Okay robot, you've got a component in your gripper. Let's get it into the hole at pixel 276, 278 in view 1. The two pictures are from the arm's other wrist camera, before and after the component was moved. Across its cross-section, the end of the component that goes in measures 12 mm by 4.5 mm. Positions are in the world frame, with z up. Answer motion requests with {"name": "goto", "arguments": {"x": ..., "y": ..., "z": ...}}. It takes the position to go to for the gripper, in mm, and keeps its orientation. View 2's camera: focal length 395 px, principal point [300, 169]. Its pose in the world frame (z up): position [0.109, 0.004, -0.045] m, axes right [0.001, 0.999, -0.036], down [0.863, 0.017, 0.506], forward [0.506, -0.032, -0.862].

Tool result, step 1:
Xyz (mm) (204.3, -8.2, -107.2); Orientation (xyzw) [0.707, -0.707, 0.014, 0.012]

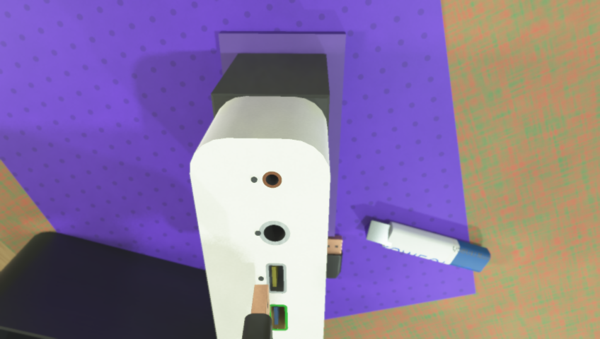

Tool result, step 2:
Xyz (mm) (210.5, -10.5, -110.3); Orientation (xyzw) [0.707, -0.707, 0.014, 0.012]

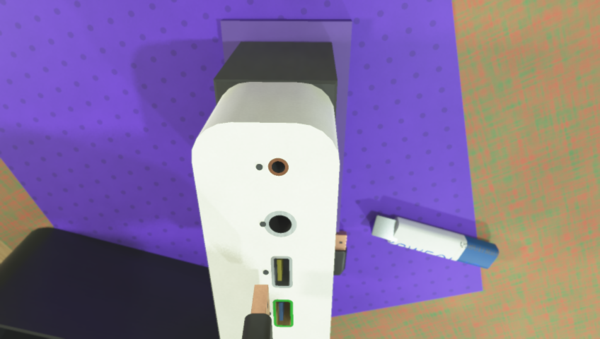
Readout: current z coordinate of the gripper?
-110.3
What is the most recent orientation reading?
[0.707, -0.707, 0.014, 0.012]
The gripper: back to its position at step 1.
{"name": "goto", "arguments": {"x": 204.3, "y": -8.2, "z": -107.2}}
